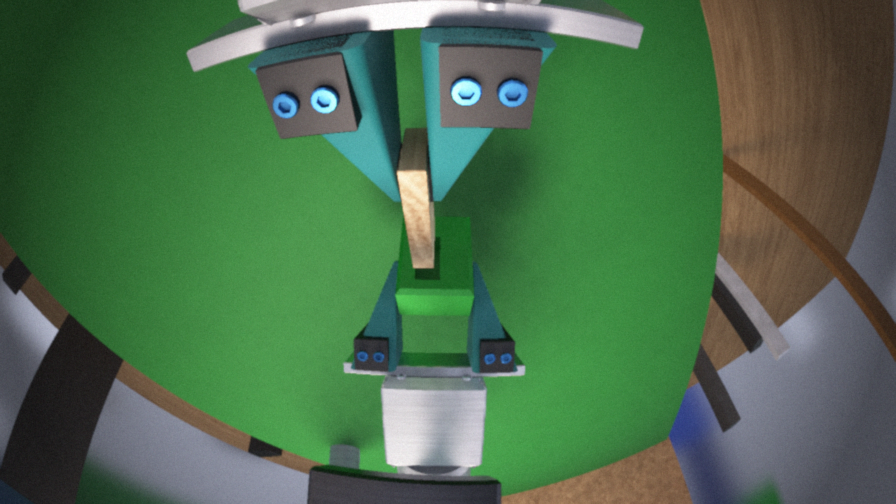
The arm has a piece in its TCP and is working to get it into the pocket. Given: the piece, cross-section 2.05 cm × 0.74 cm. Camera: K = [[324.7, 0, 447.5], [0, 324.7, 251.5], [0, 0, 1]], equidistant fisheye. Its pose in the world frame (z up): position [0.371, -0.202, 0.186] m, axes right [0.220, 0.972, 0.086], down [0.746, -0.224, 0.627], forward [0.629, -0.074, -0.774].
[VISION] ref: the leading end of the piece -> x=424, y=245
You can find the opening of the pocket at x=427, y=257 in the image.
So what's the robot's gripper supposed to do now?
Tilt the piece's tail end 2 degrees to the right, pivoting on its tip. Move the piece 13.5 mm further from the camera. Then guide it straight in.

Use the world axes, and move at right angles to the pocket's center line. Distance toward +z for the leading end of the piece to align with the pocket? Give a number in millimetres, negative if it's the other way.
-12.9

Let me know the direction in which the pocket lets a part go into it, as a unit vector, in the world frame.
[0.93, -0.22, -0.28]

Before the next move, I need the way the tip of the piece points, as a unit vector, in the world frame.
[0.94, -0.18, -0.28]

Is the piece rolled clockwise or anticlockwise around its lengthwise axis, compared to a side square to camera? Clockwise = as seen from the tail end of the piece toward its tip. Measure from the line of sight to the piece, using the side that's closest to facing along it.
clockwise
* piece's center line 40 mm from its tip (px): x=416, y=164
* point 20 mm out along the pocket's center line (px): x=427, y=231
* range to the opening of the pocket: 15.6 cm

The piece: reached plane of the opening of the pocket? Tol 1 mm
no
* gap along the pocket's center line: 28.5 mm
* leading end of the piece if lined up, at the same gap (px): x=426, y=218
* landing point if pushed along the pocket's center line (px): x=426, y=282
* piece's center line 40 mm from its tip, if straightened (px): x=421, y=165
